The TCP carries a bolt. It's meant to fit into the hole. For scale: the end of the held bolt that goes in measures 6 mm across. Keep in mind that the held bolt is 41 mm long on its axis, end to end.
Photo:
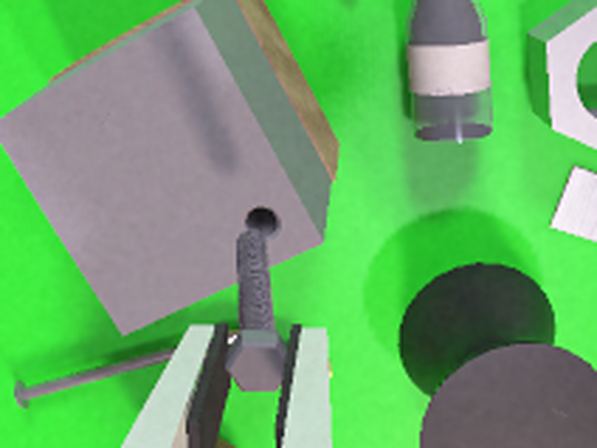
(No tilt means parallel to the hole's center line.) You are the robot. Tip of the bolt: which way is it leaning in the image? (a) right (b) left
b
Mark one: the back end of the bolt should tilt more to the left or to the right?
left
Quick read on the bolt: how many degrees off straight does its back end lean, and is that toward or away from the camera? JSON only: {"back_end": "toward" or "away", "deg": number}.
{"back_end": "away", "deg": 3}
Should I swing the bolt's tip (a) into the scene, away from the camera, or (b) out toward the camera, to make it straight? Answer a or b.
a
